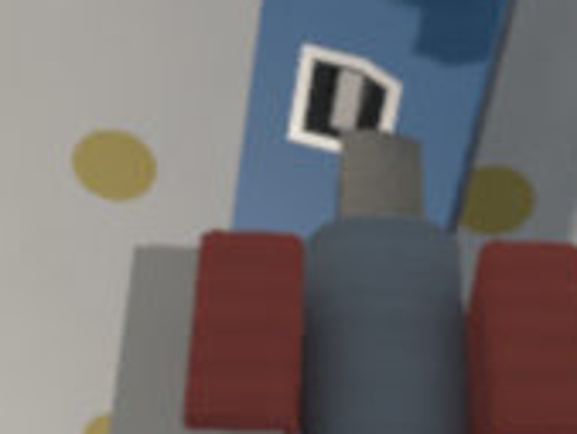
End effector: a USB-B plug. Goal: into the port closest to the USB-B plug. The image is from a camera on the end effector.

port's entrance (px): x=345, y=104
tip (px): x=378, y=157
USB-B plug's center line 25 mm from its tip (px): x=381, y=398
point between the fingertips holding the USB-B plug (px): x=380, y=328
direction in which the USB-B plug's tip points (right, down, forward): [0.01, -0.78, 0.63]
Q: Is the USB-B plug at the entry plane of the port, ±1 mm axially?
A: no
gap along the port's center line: 10 mm
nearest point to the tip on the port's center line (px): x=321, y=155
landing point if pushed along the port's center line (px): x=398, y=105
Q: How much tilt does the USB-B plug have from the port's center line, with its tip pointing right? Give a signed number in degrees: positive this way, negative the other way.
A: -17
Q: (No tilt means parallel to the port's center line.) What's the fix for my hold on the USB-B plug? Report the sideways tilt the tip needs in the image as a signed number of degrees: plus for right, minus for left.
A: 17°
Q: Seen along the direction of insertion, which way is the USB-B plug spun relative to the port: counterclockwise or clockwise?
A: It's spun counterclockwise.
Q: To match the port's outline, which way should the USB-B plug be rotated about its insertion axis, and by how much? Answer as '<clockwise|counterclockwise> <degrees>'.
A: clockwise 4
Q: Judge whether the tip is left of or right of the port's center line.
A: right
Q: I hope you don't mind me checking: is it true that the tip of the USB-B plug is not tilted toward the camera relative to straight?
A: No
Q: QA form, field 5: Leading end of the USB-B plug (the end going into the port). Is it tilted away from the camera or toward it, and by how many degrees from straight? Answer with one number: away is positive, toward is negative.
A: -14°
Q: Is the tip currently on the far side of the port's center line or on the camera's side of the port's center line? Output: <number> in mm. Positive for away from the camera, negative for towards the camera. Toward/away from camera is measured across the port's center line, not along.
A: -2
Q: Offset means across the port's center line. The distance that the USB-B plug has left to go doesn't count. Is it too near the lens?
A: Yes
